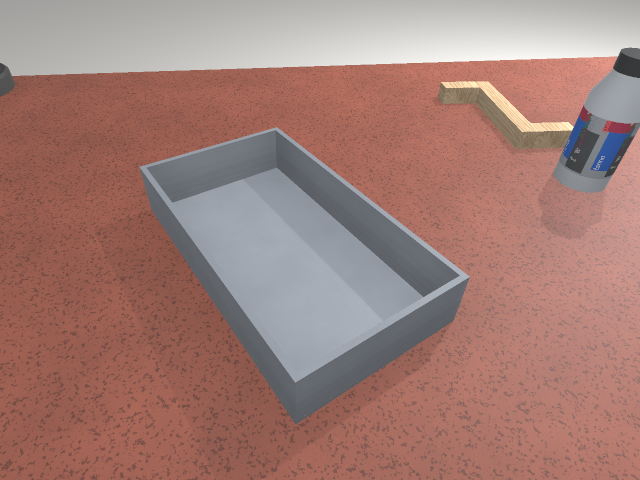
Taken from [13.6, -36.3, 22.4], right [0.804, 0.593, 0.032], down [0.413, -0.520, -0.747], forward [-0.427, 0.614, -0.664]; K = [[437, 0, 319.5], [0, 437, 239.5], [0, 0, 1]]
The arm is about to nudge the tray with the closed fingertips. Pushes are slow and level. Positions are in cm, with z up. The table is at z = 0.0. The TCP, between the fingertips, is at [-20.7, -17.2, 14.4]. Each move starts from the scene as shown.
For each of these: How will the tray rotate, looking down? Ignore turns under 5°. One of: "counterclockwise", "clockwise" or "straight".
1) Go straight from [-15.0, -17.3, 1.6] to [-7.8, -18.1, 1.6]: straight
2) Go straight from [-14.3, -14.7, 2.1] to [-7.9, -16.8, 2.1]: straight
